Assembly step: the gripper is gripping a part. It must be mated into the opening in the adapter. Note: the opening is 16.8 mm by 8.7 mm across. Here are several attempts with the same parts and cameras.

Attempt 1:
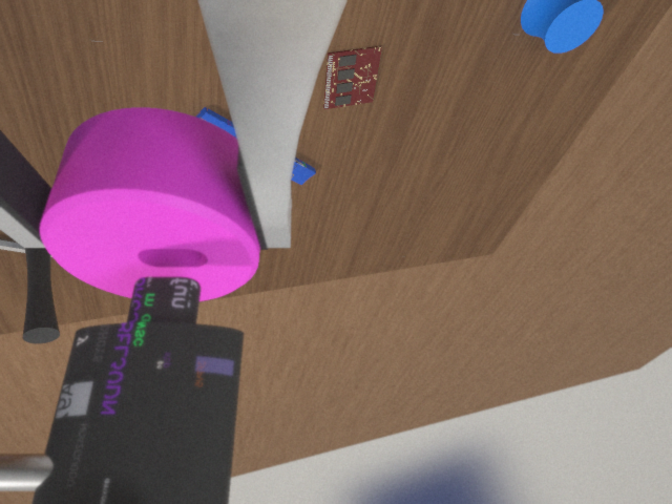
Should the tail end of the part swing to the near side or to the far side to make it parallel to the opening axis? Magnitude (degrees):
0°
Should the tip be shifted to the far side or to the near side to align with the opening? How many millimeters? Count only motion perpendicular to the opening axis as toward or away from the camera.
0 mm
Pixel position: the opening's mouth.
(172, 258)

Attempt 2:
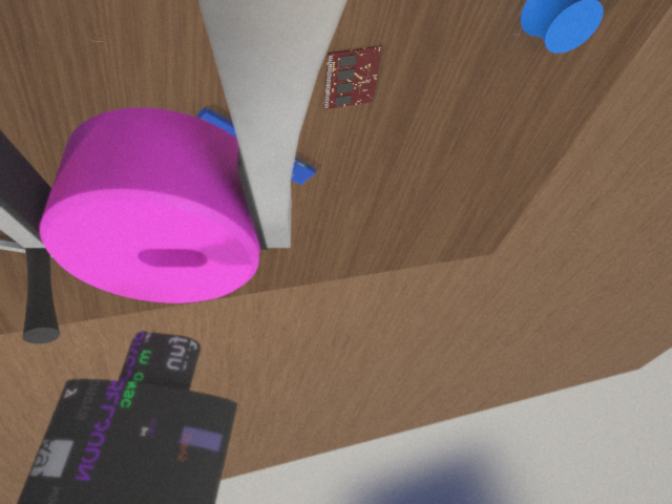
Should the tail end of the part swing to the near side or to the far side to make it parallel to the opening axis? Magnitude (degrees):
0°
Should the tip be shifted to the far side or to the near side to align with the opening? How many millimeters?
Near side, 1 mm
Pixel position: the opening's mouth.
(172, 258)
